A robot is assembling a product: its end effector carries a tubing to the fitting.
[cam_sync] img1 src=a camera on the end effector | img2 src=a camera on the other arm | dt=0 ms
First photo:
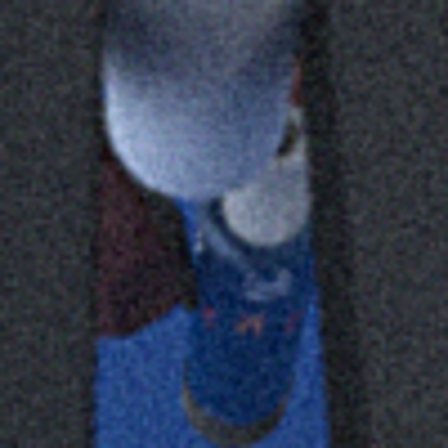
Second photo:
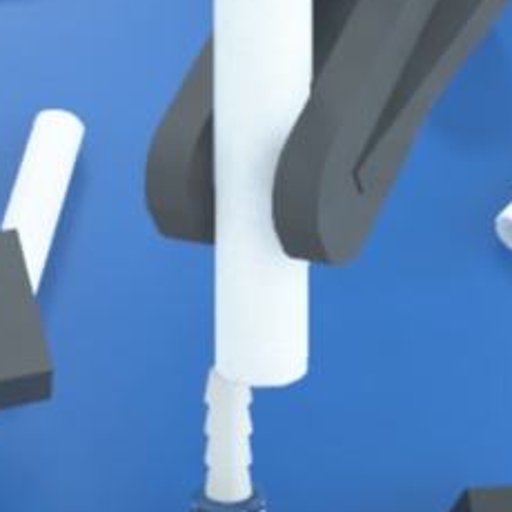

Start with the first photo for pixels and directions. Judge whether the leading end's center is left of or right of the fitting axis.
left
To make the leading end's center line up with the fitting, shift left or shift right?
right
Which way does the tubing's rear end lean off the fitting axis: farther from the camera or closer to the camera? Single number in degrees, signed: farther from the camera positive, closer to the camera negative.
0
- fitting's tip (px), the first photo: (277, 135)
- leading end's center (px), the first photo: (196, 115)
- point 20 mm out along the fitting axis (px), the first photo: (298, 1)
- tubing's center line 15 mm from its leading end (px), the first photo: (202, 15)
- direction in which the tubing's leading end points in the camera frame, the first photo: [0.00, 0.35, 0.94]
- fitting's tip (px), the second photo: (228, 370)
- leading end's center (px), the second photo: (261, 370)
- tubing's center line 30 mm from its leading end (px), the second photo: (262, 72)
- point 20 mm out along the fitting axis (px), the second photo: (228, 178)
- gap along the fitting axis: 1 mm
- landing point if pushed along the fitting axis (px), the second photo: (261, 380)
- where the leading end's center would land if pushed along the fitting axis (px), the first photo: (196, 121)
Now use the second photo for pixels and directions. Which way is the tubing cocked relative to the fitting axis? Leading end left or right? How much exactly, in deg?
0°
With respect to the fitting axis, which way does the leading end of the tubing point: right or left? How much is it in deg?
0°
